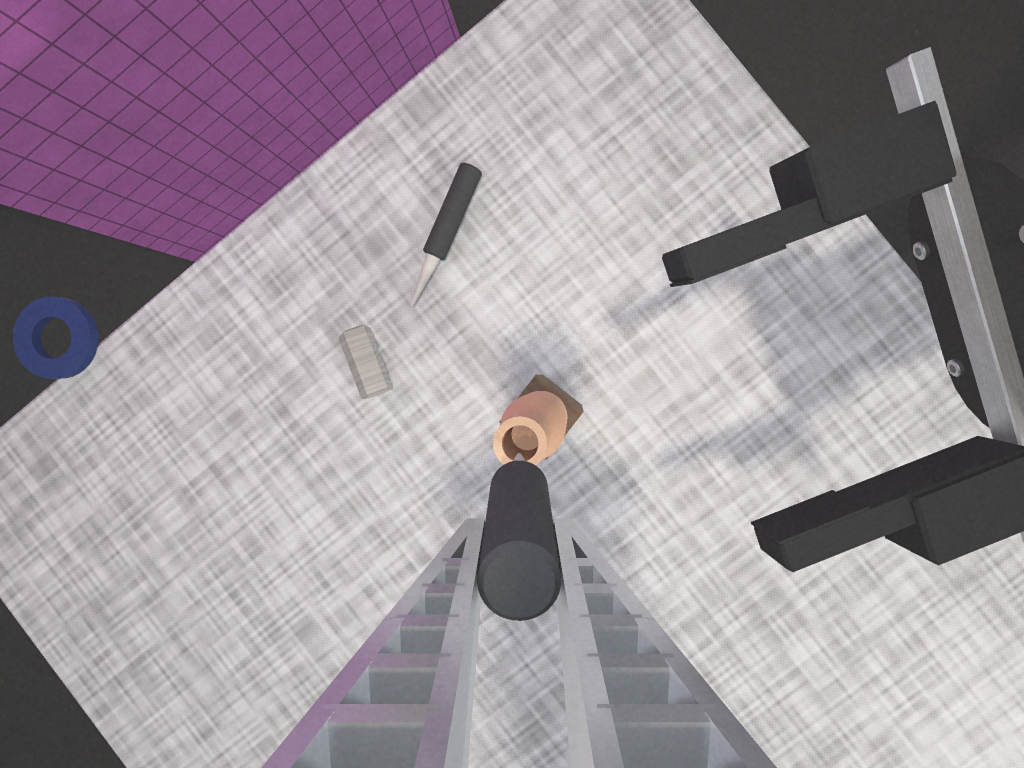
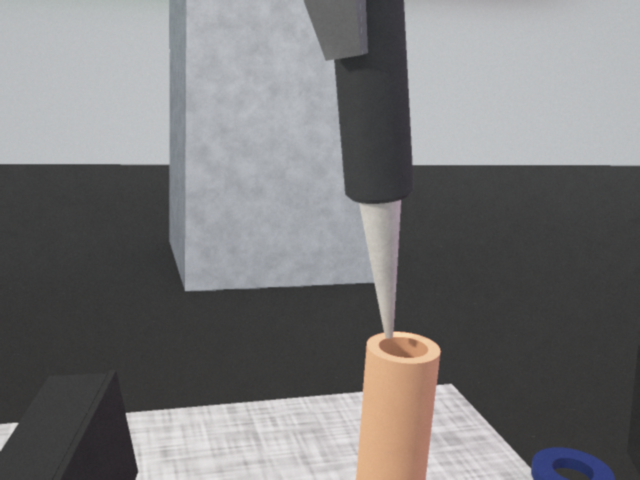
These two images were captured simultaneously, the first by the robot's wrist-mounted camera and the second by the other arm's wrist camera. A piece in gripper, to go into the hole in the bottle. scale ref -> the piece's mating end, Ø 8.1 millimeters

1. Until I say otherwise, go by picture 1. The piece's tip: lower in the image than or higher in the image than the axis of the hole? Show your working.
Tip at (519, 455), hole at (520, 443)
Gap along the axis ≈ 1.5 mm
Pushed straight in, it lands at (519, 455)
Its miss has a component of 11.6 px toward the bottom of the picture
Scale that way ≈ 3.71 px/mm
Offset = 11.6 / 3.71 = 3.1 mm
=> Lower
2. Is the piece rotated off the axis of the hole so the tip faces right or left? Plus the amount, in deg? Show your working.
Tip at (519, 455)
50 mm back along its center line: (519, 517)
If it were straight, that would be at (498, 485)
The difference has a component of 20.0 px right
At about 5.09 px/mm, that's 20.0 / 5.09 = 3.9 mm
Its back end leans asin(3.9 / 50) = 4° that way, so its tip points left
=> Left, 4°
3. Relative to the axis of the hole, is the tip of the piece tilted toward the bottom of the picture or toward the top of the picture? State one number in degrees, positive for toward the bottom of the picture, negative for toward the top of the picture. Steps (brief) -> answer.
Tip at (519, 455)
50 mm back along its center line: (519, 517)
If it were straight, that would be at (498, 485)
The difference has a component of 32.1 px toward the bottom of the picture
At about 5.1 px/mm, that's 32.1 / 5.1 = 6.3 mm
Its back end leans asin(6.3 / 50) = 7° that way, so its tip points toward the top of the picture
=> -7
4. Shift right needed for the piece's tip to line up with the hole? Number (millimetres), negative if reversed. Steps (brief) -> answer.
Tip at (519, 455), hole at (520, 443)
Gap along the axis ≈ 1.5 mm
Pushed straight in, it lands at (519, 455)
Its miss has a component of 0.5 px left
Scale that way ≈ 3.7 px/mm
Offset = 0.5 / 3.7 = 0.1 mm
=> 0.1
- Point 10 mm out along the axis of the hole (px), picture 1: (517, 447)
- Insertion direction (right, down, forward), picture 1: [0.08, -0.02, 1.00]
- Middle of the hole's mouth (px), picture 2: (403, 347)
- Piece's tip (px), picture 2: (389, 336)
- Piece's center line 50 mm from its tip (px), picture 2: (372, 83)
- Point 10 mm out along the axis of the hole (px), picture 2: (407, 300)
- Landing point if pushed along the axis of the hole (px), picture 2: (388, 343)
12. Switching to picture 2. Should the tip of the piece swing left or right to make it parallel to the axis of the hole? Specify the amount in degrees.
Left, 8°
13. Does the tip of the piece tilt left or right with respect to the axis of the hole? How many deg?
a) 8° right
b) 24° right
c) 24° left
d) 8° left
a
